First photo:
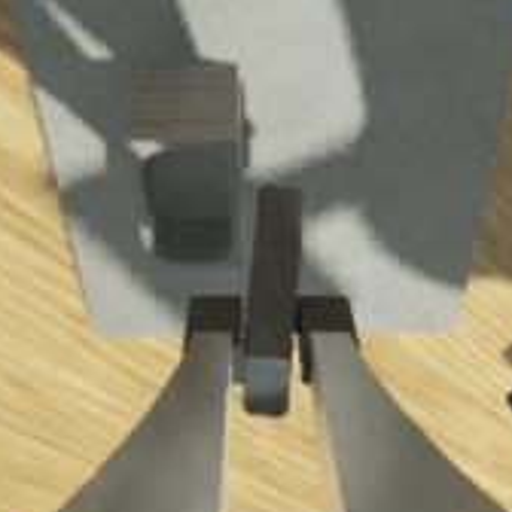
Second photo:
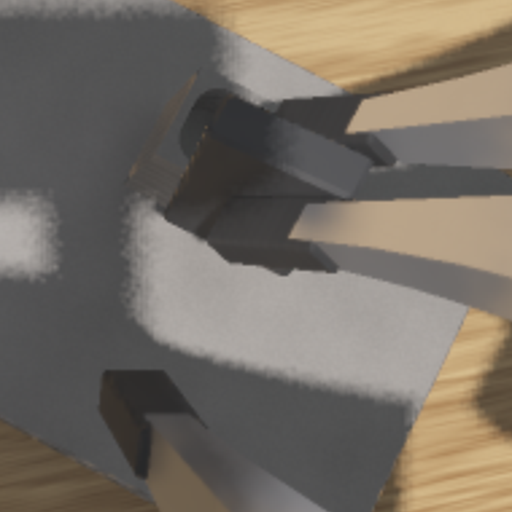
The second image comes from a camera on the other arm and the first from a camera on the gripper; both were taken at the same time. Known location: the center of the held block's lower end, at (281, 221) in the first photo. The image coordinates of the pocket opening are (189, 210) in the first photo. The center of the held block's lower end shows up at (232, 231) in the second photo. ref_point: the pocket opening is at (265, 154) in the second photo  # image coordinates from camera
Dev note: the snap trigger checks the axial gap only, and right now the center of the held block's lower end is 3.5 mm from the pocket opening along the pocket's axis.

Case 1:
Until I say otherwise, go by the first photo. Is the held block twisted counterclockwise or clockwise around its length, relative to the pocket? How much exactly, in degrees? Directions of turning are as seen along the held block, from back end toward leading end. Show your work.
Across its leading end, its midline runs from (263, 220) to (298, 222)
Matched to the pocket, that would run from (263, 220) to (299, 222)
So it's rolled about 1° clockwise
=> Clockwise, 1°
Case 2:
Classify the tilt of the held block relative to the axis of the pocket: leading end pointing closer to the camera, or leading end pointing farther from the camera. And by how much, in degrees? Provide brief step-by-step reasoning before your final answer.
If it were straight, the held block would be seen about 47° from end-on
It's seen about 57° from end-on
Its back end leans 57 - 47 = 10° farther from the camera, so its leading end points closer to the camera
=> Closer, 10°
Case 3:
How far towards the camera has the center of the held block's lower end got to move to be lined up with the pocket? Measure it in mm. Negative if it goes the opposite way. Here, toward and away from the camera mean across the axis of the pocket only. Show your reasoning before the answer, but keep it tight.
The first photo: leading end at (281, 221), pocket at (189, 210)
The second photo: leading end at (232, 231), pocket at (265, 154)
Let g be the gap along the axis, d the offset away from the first photo's camera, and s the offset to the right in the first photo
s ≈ 17.4 mm
In the first photo it looks 1.0 mm out along the axis: 0.73 g + 0.68 d - 0.04 s = 1.0
In the second photo it looks 7.6 mm across the axis (down is positive): -0.92 d + 0.38 s = 7.6
Solving: g = 3.3 mm, d = -1.1 mm
=> -1.1
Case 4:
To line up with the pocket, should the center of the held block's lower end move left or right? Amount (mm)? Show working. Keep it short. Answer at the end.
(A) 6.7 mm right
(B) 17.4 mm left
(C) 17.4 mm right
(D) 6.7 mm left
Leading end at (281, 221), pocket at (189, 210)
Gap along the axis ≈ 3.5 mm
Pushed straight in, it lands at (280, 207)
Its miss has a component of 91.8 px right
Scale that way ≈ 5.28 px/mm
Offset = 91.8 / 5.28 = 17.4 mm
=> B
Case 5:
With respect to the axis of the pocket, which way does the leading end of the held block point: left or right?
Right
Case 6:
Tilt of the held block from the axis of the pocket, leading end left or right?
Right
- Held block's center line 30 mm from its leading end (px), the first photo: (267, 368)
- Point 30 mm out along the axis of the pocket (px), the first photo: (181, 339)
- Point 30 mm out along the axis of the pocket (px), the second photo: (341, 99)
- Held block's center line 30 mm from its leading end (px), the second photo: (281, 157)
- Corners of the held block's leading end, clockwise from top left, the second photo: (182, 189), (299, 244), (283, 275), (165, 219)
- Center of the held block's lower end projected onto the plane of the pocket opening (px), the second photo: (224, 235)
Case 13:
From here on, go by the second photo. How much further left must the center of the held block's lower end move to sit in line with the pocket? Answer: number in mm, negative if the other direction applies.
-8.2
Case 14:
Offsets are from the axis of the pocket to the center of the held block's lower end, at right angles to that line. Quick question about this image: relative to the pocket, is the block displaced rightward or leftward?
It's displaced leftward.
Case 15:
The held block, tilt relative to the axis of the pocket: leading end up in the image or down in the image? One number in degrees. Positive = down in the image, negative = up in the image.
10
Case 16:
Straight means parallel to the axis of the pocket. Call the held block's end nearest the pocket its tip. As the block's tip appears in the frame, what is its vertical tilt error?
Tip tilted down
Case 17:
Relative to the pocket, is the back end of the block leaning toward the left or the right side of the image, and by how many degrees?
Toward the left side, 6 degrees
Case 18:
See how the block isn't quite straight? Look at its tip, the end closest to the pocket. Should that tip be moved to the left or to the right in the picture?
Left
